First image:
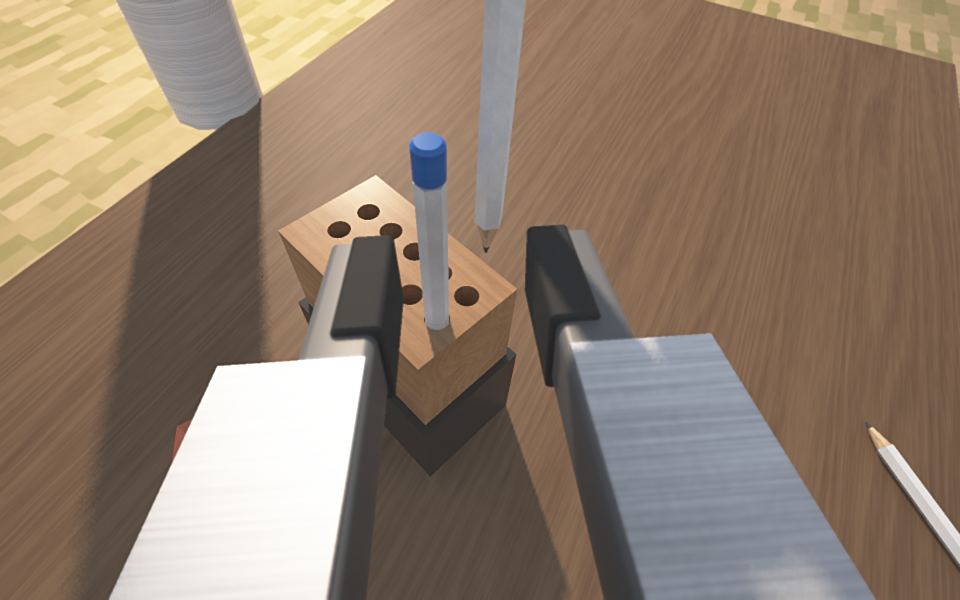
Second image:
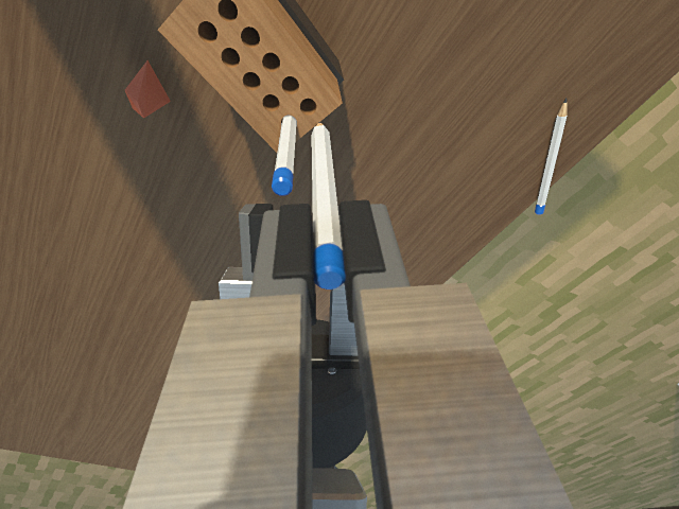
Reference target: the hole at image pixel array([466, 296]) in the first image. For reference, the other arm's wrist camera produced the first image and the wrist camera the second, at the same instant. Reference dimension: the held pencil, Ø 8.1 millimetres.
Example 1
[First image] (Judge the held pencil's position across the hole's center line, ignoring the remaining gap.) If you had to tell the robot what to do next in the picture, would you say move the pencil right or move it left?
I'd say move it left.

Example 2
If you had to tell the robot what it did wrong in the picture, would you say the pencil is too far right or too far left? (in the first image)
I'd say it's too far right.

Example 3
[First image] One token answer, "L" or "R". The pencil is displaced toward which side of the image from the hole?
R
